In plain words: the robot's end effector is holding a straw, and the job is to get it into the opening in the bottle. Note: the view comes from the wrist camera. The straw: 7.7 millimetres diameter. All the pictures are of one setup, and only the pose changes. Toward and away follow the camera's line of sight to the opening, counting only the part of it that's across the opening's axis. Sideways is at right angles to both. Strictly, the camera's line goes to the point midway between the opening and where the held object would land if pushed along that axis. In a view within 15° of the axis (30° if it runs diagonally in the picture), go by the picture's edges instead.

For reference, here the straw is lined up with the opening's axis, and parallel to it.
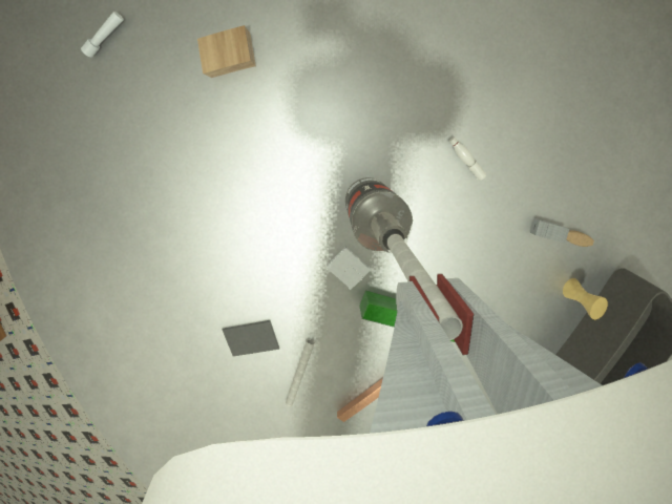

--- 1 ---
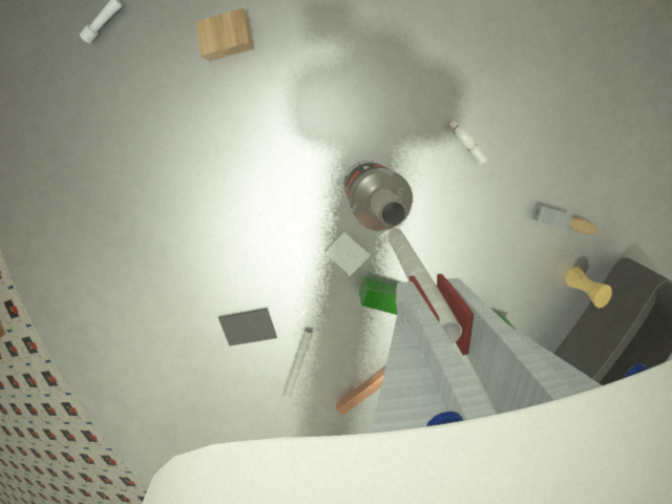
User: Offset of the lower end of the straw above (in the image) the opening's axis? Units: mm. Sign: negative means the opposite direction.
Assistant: -10
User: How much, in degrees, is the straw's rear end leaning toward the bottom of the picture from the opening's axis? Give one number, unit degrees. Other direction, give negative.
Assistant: 3.5
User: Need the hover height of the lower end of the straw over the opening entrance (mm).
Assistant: 2

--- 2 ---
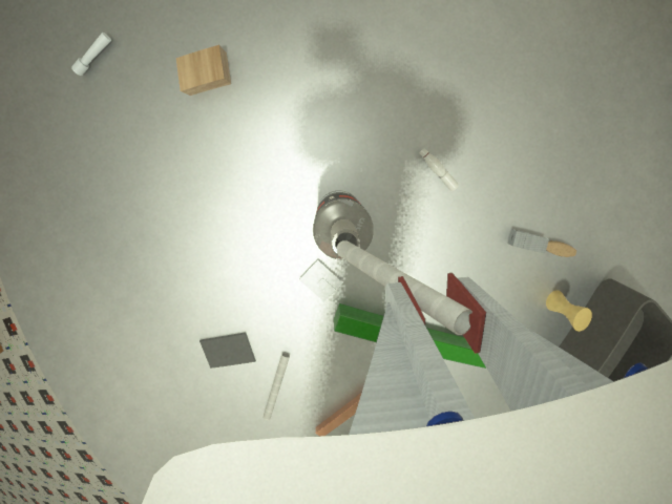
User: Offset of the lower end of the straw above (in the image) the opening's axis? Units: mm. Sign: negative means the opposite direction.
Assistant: 0
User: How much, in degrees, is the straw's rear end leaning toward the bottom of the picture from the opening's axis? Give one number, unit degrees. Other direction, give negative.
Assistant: 2.0
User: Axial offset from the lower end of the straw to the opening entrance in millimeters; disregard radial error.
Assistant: Can't tell exactly when looking along the axis: about 4 to 22 mm. A side view would settle it.

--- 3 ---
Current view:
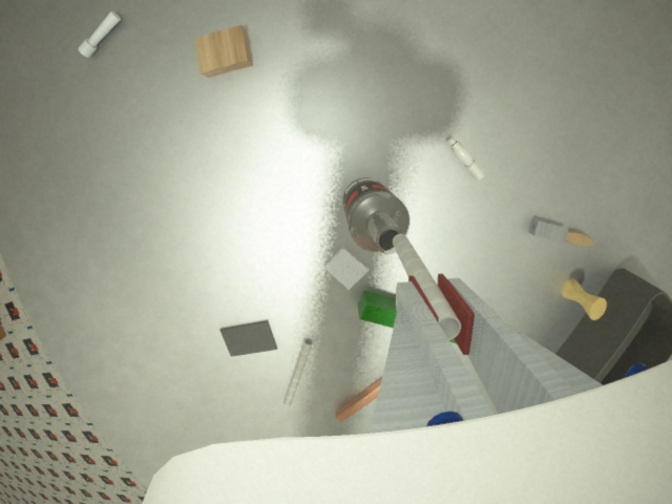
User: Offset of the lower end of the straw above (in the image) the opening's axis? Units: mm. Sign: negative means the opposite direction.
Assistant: 0
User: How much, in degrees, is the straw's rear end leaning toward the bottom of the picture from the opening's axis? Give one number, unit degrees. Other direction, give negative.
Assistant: 0.0
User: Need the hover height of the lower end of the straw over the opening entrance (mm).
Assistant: 3

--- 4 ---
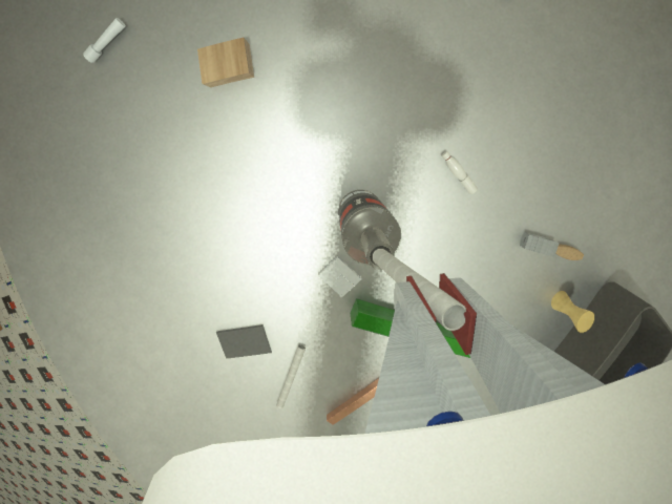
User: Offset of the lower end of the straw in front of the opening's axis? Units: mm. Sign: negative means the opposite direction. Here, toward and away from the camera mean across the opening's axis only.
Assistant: 4
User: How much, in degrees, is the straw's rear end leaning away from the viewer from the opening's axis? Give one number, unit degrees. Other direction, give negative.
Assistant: -4.2
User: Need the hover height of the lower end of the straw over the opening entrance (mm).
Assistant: 10

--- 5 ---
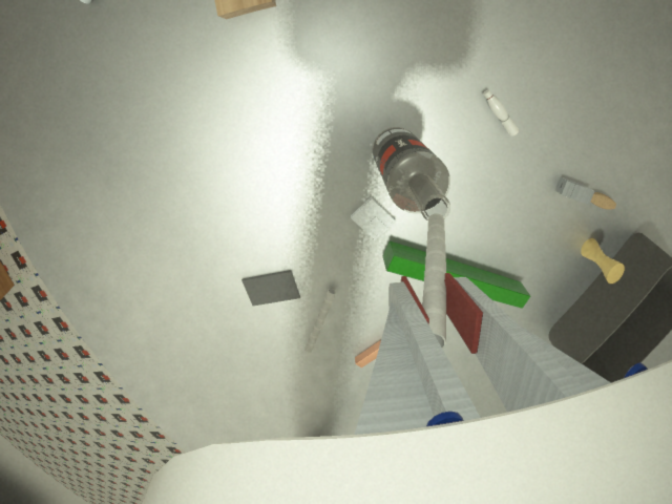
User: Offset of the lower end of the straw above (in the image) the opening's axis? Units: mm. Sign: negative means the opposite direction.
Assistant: -5
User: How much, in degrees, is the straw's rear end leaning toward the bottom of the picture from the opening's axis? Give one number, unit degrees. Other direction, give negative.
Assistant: -0.1
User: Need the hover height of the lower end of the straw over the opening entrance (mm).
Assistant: 2

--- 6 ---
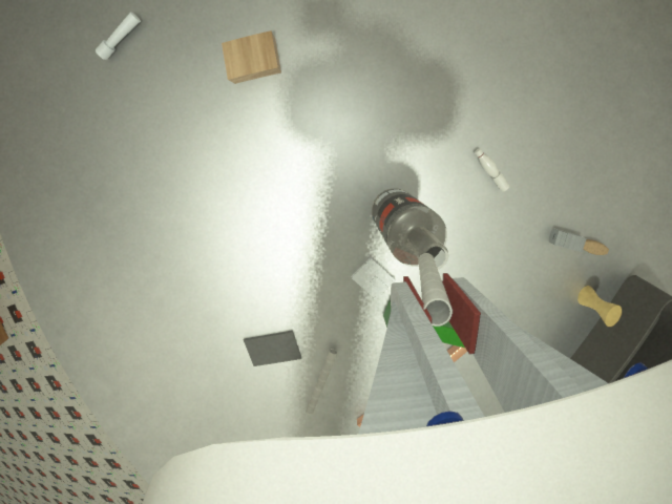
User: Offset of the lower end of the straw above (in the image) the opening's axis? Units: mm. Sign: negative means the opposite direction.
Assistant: -1
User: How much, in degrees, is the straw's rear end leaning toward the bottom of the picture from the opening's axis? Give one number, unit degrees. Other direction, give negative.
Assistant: -9.6
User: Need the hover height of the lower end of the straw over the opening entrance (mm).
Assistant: 1
